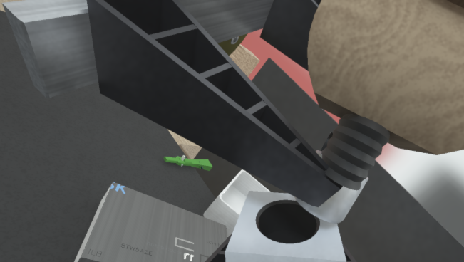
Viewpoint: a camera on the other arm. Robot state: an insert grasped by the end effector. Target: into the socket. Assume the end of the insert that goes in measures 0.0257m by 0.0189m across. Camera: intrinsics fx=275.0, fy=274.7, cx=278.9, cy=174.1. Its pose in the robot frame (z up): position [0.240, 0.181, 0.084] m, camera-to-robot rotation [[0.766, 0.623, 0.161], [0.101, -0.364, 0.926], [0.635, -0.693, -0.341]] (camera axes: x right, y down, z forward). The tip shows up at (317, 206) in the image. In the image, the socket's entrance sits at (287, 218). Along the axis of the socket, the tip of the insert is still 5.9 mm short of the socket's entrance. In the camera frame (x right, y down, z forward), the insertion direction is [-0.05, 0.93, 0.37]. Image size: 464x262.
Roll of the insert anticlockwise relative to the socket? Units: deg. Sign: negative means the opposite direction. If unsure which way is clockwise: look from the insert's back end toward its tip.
-10
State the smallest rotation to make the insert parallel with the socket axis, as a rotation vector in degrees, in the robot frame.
[8, -24, 6]
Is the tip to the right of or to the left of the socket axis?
Right
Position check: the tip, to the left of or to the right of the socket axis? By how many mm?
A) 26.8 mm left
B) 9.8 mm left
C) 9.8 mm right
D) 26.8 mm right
C
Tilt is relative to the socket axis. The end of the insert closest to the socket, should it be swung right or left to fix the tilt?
It should be swung right.
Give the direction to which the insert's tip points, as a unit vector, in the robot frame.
[0.22, -0.17, -0.96]
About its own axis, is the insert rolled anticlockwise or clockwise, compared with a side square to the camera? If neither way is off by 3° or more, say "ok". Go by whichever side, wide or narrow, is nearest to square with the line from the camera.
Anticlockwise
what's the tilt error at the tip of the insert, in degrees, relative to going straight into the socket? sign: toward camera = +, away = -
+11°
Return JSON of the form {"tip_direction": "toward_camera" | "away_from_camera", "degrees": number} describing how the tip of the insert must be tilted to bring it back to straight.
{"tip_direction": "away_from_camera", "degrees": 11}
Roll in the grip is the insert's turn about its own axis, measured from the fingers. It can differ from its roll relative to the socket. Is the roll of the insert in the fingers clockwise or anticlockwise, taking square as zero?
Anticlockwise
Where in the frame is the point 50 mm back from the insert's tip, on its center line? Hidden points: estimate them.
(398, 67)
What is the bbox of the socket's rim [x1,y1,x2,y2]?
[258, 200, 317, 241]
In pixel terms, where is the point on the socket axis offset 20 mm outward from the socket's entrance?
(291, 165)
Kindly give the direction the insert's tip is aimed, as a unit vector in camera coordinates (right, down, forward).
[-0.46, 0.86, 0.21]
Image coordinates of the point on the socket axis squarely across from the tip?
(288, 203)
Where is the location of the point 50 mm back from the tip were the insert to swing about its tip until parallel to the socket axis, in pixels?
(335, 44)
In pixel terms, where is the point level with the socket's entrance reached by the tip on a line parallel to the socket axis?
(316, 221)
